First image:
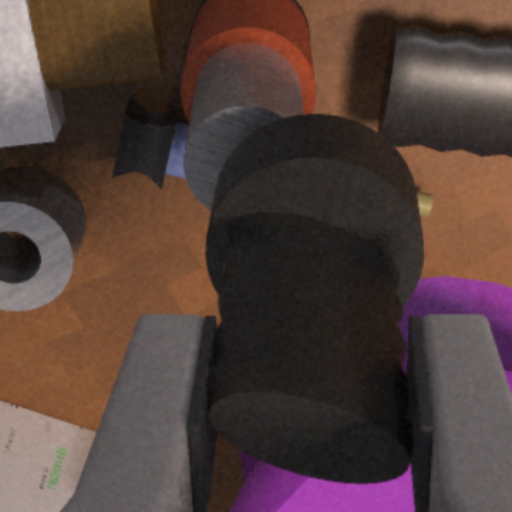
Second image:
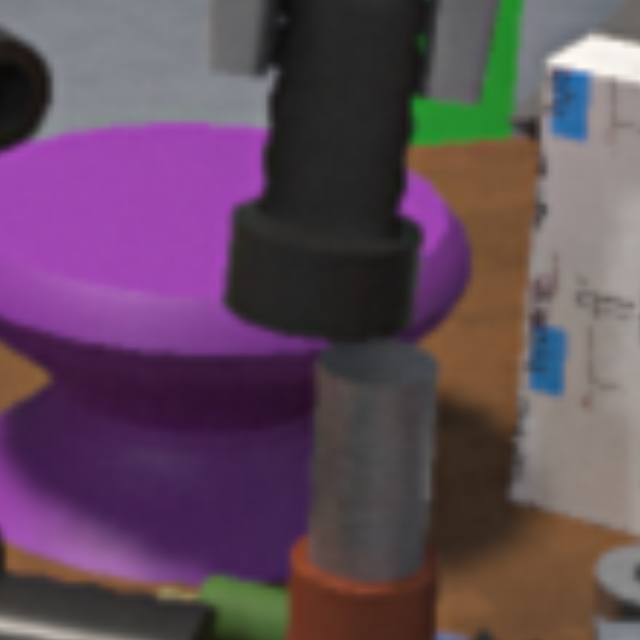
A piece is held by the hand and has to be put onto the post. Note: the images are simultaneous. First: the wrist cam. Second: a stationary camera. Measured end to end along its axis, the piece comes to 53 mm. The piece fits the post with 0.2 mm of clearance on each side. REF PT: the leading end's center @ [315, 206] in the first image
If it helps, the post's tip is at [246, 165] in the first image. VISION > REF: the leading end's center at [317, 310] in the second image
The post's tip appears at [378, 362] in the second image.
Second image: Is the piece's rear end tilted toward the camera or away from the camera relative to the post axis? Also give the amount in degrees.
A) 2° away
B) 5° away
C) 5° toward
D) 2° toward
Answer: B
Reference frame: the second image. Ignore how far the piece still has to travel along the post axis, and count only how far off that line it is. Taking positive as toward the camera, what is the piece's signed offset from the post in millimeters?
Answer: -5 mm
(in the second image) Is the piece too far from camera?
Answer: Yes
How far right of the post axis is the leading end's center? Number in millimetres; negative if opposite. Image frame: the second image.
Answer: -10
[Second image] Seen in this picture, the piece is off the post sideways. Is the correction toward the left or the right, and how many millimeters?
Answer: Toward the right, 10 mm
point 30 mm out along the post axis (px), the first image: [242, 251]
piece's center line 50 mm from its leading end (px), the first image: [311, 419]
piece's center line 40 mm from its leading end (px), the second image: [346, 63]
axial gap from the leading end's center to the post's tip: 6 mm
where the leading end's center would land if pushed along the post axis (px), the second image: [315, 345]
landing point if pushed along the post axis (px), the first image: [314, 190]
